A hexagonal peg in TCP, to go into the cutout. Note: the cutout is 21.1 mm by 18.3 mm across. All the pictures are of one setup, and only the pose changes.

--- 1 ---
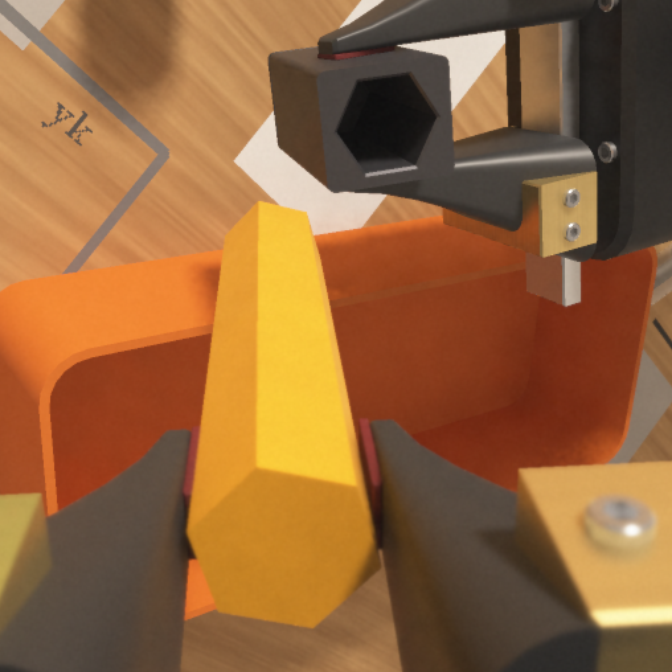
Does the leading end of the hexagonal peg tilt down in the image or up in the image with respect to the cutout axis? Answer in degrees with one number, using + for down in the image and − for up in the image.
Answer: -1

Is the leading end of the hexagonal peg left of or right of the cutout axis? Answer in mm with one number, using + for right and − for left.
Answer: -24.1

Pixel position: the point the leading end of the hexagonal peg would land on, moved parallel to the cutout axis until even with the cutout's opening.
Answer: (270, 243)

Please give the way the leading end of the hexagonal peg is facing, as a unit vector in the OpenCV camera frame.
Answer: [-0.06, -0.35, 0.93]

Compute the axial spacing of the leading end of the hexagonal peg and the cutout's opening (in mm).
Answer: 2.2

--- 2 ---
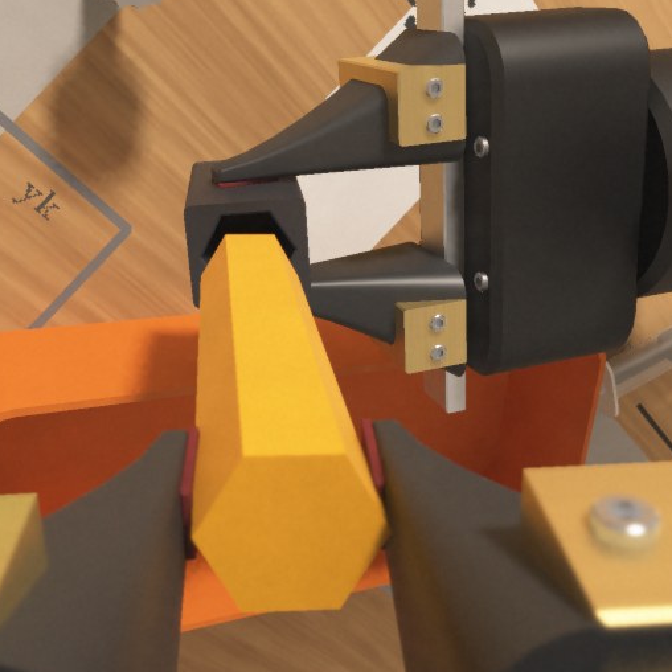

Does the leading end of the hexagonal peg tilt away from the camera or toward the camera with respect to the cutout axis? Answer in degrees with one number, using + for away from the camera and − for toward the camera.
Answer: 3

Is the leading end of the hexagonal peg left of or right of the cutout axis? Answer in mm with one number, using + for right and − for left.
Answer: -0.1

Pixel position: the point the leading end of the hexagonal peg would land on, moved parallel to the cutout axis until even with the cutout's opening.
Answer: (247, 245)

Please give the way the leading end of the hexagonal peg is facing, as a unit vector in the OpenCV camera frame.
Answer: [-0.11, -0.28, 0.95]

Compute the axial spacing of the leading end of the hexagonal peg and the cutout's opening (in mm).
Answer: 23.2

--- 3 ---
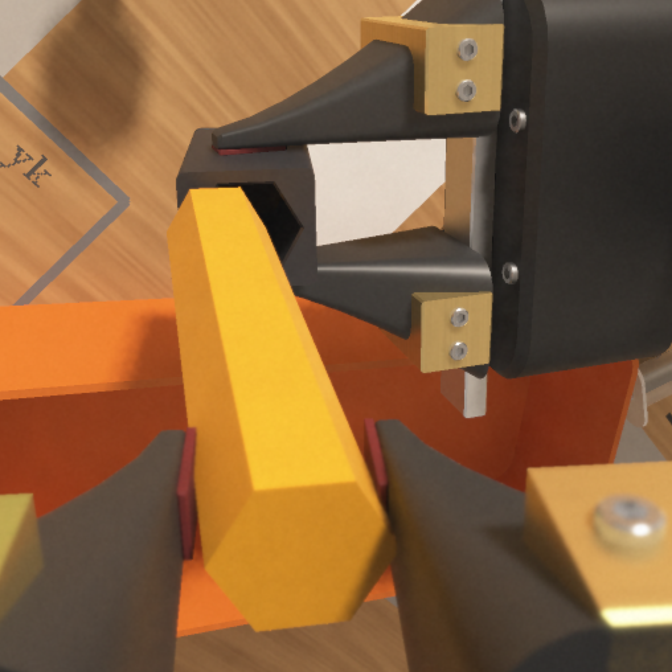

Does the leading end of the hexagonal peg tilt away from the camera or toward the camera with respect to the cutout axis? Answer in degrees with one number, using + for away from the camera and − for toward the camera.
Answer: -2

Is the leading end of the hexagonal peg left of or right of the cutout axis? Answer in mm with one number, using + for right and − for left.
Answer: -6.2

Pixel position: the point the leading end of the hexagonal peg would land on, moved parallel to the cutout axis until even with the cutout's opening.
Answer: (216, 227)

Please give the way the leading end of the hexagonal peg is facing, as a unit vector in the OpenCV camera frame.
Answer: [-0.18, -0.39, 0.90]

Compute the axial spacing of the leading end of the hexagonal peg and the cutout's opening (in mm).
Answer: 1.4

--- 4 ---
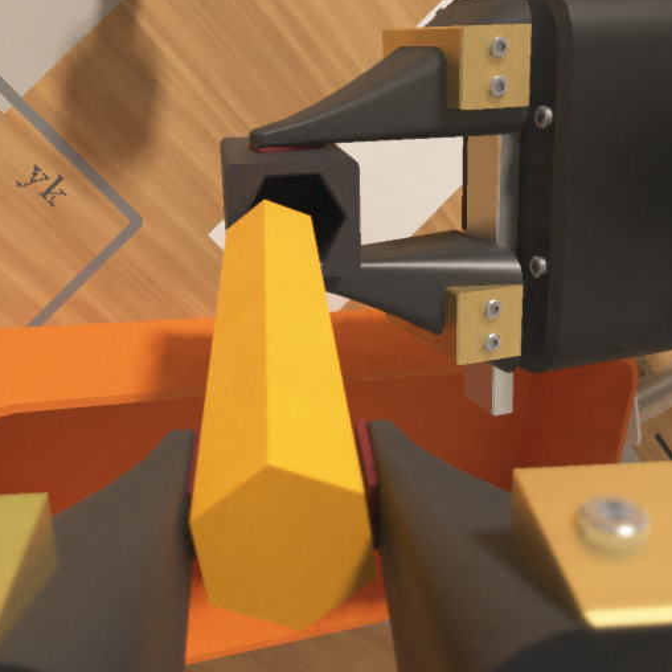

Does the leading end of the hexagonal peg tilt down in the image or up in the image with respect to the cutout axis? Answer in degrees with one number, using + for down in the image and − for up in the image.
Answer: -4

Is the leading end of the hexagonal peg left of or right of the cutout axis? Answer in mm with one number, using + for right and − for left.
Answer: -4.8

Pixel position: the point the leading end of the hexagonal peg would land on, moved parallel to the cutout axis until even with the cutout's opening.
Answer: (271, 242)

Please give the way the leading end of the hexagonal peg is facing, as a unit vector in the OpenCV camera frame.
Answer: [-0.06, -0.35, 0.93]

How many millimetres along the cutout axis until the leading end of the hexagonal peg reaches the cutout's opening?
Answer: Can't tell exactly from nearly end-on: about 0 to 20 mm. A look from the side would settle it.

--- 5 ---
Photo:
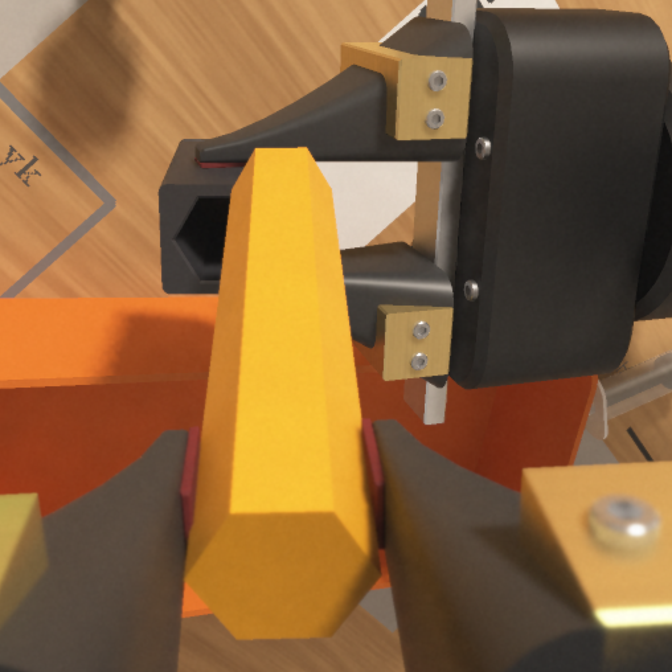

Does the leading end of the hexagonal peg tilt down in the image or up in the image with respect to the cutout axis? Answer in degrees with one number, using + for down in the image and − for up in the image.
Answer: -8

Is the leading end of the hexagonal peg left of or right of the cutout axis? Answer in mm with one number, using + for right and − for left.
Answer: 12.0

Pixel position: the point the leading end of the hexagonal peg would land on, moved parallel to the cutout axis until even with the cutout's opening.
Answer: (280, 175)

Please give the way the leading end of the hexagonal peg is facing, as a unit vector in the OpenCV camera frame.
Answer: [-0.03, -0.48, 0.87]

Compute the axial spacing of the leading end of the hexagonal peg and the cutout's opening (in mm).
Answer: 13.0

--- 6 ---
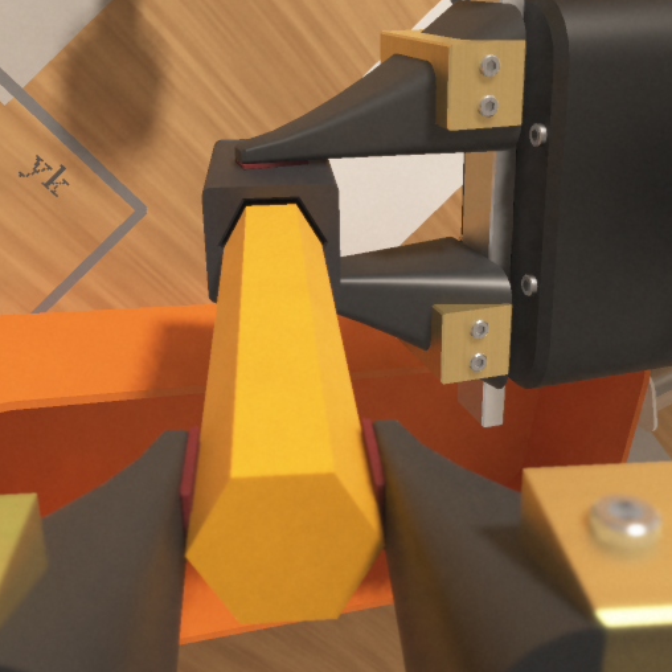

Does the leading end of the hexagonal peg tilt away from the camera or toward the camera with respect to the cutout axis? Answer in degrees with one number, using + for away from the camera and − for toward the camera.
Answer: 0

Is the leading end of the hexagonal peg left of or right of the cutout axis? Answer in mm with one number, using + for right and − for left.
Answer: 0.0

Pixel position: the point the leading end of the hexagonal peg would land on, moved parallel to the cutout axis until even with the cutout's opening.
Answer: (272, 244)

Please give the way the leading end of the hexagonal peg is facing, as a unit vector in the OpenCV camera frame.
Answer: [-0.06, -0.35, 0.93]

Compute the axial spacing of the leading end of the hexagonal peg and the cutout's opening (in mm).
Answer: 1.3

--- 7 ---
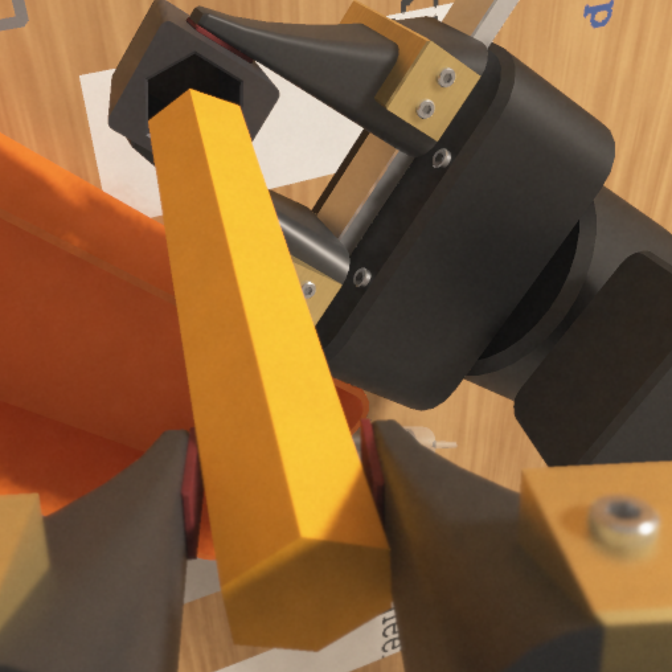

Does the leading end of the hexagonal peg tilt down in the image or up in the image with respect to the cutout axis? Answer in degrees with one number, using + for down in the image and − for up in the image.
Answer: -14

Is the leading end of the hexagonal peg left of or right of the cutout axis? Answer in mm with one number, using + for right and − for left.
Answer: -0.5

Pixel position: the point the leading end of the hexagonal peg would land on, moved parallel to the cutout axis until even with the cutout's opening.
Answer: (192, 119)

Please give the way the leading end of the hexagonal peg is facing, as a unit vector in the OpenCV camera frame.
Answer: [-0.21, -0.59, 0.78]

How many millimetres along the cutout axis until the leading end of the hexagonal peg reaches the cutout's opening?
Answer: Can't tell exactly from nearly end-on: about 12 to 32 mm. A look from the side would settle it.

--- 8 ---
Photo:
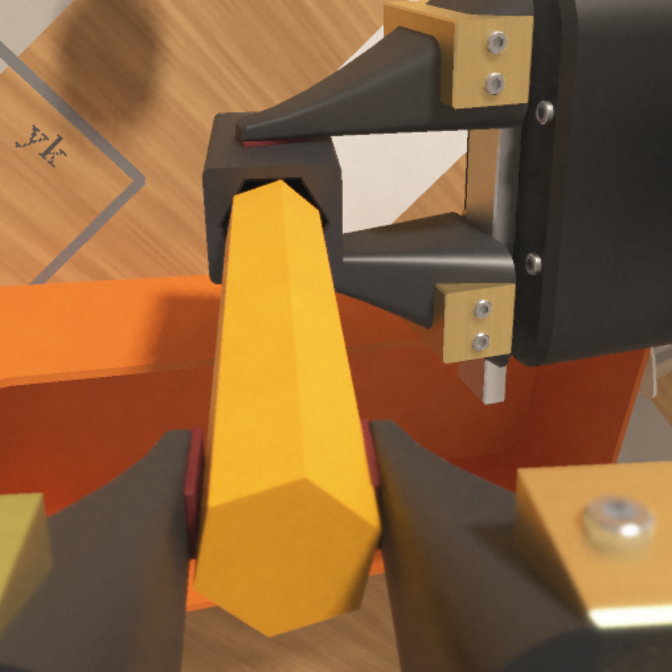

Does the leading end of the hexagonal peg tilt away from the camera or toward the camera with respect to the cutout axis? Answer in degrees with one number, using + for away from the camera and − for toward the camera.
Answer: 0

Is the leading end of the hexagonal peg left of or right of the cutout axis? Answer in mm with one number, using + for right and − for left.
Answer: -0.5

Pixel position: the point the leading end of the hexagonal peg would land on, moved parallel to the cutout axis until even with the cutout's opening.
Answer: (272, 226)

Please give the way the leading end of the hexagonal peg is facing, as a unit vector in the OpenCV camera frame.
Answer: [-0.06, -0.40, 0.92]

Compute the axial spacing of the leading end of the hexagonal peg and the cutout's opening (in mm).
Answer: 0.1
